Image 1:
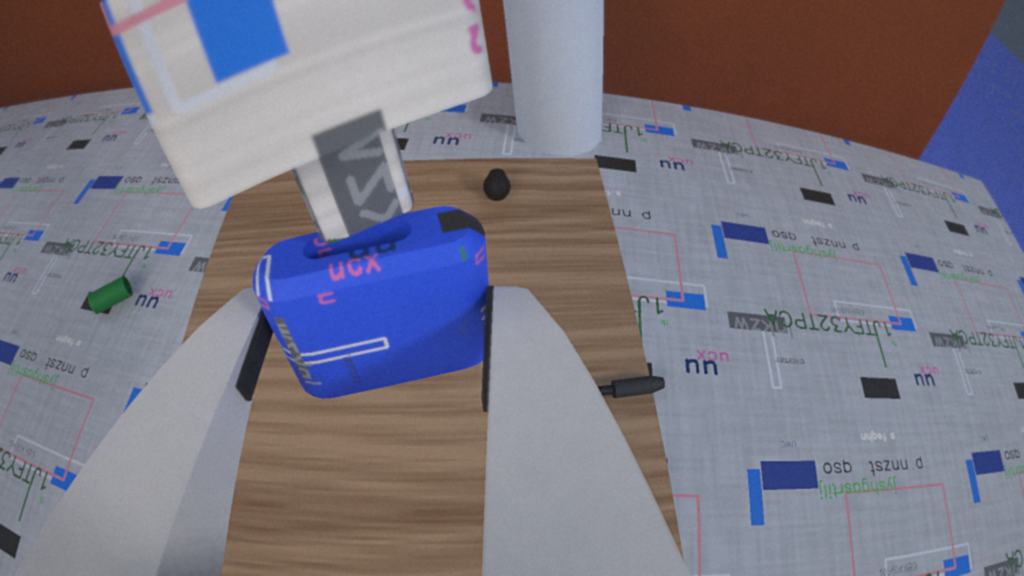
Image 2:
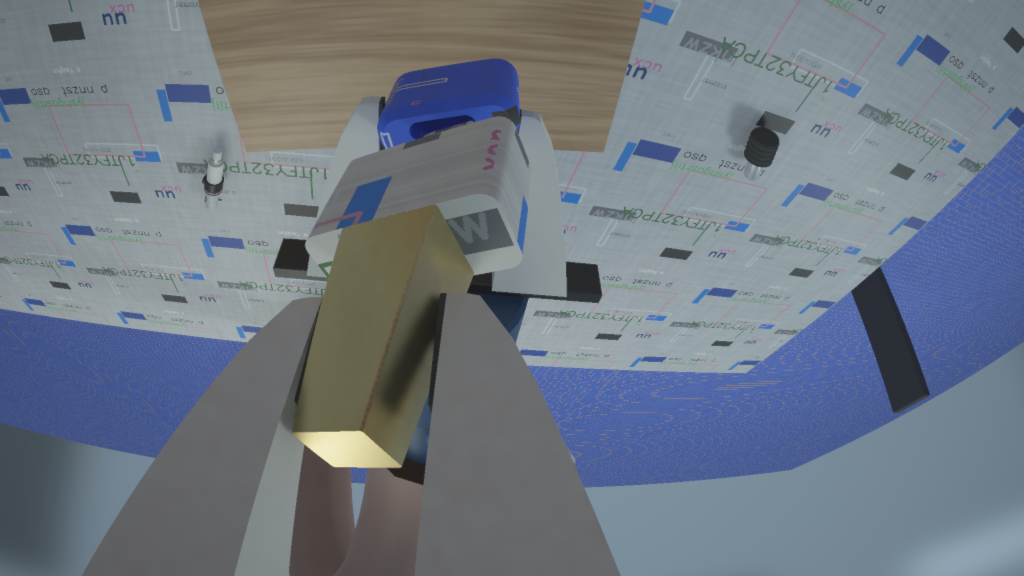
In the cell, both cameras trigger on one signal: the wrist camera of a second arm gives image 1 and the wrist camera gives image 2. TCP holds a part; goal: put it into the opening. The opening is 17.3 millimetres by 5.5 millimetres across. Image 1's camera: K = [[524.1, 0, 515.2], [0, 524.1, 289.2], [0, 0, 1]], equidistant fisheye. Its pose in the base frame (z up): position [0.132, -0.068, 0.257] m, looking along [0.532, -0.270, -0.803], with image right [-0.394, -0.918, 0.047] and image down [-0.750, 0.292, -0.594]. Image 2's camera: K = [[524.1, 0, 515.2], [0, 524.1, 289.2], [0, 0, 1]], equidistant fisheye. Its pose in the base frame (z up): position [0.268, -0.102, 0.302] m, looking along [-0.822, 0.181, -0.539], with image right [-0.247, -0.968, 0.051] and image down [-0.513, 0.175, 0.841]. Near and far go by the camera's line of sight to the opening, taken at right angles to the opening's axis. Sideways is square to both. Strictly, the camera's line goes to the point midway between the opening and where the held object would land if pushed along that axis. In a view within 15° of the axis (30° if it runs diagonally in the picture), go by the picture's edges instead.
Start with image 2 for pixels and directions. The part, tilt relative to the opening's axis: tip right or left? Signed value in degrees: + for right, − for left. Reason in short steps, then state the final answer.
Tip at (450, 132)
50 mm back along its center line: (399, 275)
If it were straight, that would be at (426, 274)
The difference has a component of 26.4 px left
At about 5.62 px/mm, that's 26.4 / 5.62 = 4.7 mm
Its back end leans asin(4.7 / 50) = 5° that way, so its tip points right
=> 5
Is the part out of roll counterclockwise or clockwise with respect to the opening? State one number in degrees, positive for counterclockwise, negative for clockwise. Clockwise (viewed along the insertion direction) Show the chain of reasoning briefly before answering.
Across its tip, its midline runs from (425, 139) to (477, 125)
Matched to the opening, that would run from (423, 135) to (478, 130)
So it's rolled about 11° counterclockwise
=> 11
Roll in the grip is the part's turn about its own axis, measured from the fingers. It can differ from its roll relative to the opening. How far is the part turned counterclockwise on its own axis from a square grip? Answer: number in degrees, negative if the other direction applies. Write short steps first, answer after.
Across its tip, its midline runs from (425, 139) to (477, 125)
Square in the fingers, that would run from (423, 132) to (478, 132)
So it's rolled about 18° counterclockwise
=> 18
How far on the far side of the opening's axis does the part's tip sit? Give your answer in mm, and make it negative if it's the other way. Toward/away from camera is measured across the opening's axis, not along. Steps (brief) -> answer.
Image 2: tip at (450, 132), opening at (442, 127)
Image 1: tip at (368, 221), opening at (356, 239)
Let g be the gap along the axis, d the offset away from image 2's camera, and s the offset to the right in image 2
s ≈ 2.4 mm
In image 2 it looks 0.7 mm out along the axis: 0.5 g + 0.87 d - 0.02 s = 0.7
In image 1 it looks 2.1 mm out along the axis: 0.82 g - 0.51 d - 0.27 s = 2.1
Solving: g = 2.9 mm, d = -0.8 mm
=> -0.8
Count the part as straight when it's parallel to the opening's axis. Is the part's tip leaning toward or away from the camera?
It's leaning toward the camera.
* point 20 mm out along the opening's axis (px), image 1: (327, 121)
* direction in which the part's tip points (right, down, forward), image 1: [0.12, 0.71, 0.70]
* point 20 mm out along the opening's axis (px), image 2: (433, 171)
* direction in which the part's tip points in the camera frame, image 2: [0.09, -0.73, 0.68]
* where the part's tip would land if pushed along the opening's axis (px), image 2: (451, 127)
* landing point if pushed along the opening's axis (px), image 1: (372, 236)
